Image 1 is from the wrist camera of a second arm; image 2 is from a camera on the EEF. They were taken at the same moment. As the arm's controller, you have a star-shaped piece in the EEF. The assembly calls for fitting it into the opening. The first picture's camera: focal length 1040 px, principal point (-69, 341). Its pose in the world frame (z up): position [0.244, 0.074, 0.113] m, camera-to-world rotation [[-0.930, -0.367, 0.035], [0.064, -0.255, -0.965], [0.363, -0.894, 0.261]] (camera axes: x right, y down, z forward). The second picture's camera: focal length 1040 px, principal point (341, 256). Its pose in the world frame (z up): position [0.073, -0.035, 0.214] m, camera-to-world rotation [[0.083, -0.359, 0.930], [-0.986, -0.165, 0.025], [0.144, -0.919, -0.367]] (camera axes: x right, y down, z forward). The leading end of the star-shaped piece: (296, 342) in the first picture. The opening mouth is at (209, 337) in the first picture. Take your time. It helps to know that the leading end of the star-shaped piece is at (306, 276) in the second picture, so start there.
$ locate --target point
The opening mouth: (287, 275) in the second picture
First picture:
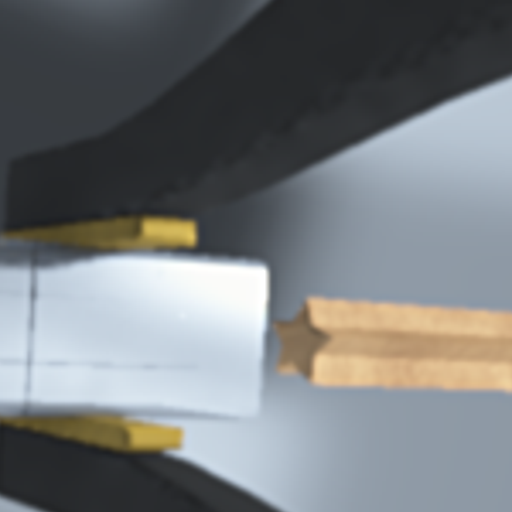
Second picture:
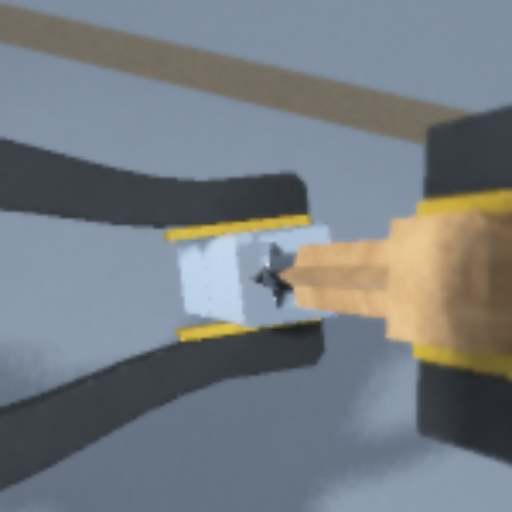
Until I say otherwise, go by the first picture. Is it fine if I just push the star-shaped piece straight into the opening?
No. Roll the star-shaped piece 9 degrees counterclockwise, as seen from its tail end. Then guide it straight in.
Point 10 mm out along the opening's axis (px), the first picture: (287, 341)
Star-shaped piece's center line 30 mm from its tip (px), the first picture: (496, 352)
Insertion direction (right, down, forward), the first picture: [-0.91, -0.04, -0.41]
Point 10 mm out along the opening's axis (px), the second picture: (306, 275)
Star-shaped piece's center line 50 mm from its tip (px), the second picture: (453, 280)
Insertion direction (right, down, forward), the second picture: [-0.33, 0.01, 0.95]
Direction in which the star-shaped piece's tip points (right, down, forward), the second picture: [-0.33, 0.01, 0.95]
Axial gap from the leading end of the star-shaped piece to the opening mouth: 11.0 mm
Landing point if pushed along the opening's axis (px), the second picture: (285, 275)
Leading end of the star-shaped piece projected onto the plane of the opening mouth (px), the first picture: (210, 338)
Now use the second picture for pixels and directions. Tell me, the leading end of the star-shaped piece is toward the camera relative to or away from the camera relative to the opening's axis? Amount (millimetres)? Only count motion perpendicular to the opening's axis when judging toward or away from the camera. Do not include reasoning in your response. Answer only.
Toward, 0.2 mm
